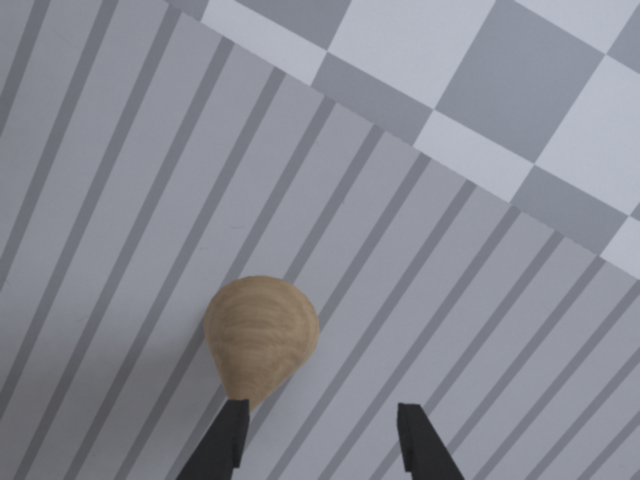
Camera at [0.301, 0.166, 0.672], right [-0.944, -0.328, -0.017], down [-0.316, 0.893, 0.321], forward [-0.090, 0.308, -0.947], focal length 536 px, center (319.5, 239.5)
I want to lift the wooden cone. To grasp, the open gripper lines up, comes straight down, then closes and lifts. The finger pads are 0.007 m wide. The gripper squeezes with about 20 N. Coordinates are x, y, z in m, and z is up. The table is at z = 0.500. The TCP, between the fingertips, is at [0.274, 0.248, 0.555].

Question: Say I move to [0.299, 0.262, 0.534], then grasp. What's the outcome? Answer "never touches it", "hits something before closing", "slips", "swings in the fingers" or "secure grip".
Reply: secure grip
